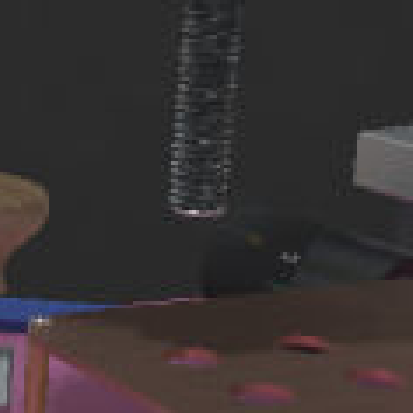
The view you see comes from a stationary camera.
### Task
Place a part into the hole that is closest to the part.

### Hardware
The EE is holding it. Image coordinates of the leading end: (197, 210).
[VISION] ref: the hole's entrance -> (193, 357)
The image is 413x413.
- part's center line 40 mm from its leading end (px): (212, 14)
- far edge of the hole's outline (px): (193, 348)
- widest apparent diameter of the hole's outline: 64 px
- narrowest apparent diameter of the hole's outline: 18 px
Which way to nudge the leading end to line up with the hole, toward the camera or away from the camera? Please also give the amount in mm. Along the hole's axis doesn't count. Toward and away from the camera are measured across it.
Unclear from this view: somewhere between 4 mm toward and 7 mm away. A closer look or another angle would help.
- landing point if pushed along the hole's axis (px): (185, 358)
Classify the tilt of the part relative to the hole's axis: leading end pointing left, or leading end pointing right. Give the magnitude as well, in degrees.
0°
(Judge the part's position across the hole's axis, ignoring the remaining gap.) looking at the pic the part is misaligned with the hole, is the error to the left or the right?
to the left
